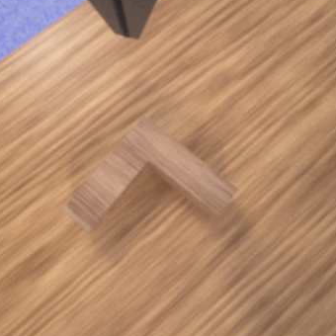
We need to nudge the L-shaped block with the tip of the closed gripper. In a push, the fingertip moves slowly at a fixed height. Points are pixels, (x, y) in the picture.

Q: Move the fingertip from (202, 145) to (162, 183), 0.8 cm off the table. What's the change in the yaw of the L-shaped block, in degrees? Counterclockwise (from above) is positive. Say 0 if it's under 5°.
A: -8
